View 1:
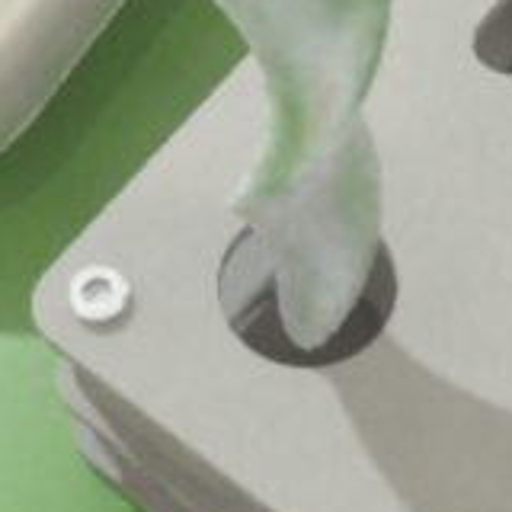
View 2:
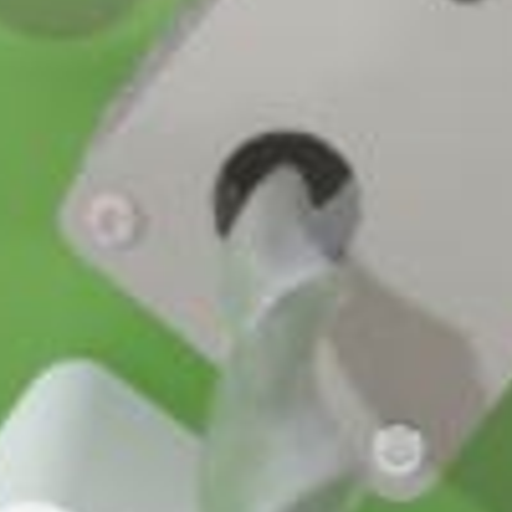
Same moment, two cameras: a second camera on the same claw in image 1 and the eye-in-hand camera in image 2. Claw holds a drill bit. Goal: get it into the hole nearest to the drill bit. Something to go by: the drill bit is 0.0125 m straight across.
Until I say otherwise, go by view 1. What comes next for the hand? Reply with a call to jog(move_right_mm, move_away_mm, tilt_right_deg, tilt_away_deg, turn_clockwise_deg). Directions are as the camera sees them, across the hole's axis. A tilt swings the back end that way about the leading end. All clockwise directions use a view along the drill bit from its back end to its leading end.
jog(0.0, 1.1, 0, 0, 0)
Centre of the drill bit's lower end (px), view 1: x=308, y=283
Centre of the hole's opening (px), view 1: x=307, y=282
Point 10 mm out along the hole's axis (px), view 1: x=306, y=232
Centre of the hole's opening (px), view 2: x=286, y=205
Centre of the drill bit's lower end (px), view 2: x=286, y=223
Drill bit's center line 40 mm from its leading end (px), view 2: x=284, y=422
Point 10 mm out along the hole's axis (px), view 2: x=285, y=242
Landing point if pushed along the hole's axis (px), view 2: x=286, y=215
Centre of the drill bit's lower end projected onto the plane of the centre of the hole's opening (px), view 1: x=308, y=293

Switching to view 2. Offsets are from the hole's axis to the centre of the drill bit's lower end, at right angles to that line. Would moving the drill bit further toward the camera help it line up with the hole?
Yes
